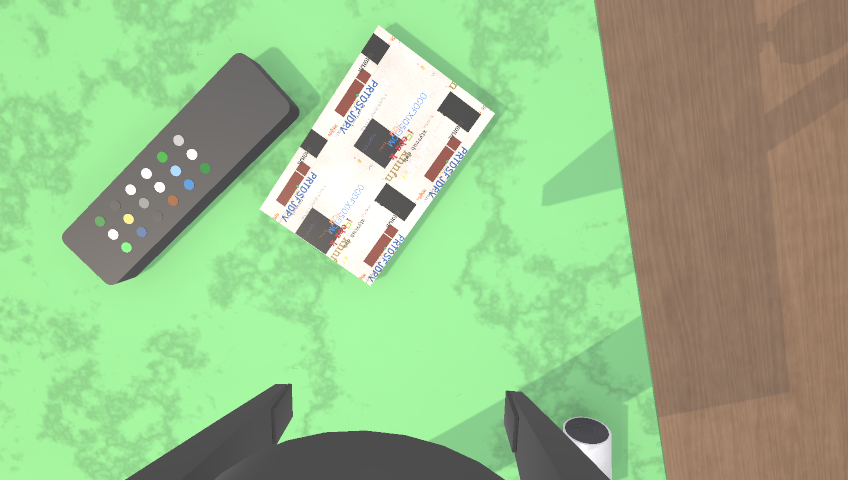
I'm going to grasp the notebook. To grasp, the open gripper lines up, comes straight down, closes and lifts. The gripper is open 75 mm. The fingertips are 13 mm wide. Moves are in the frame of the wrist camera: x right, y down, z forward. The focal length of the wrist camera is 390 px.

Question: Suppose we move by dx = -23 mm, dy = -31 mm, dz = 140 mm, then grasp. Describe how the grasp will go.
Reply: It slips out as the fingers close.

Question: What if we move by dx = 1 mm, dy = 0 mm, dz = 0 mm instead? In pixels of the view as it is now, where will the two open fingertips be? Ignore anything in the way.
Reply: [294, 399] and [506, 406]

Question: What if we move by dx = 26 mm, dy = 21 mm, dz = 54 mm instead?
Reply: [383, 397] and [535, 402]

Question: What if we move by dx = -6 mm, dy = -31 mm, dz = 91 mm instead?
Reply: [335, 284] and [462, 288]
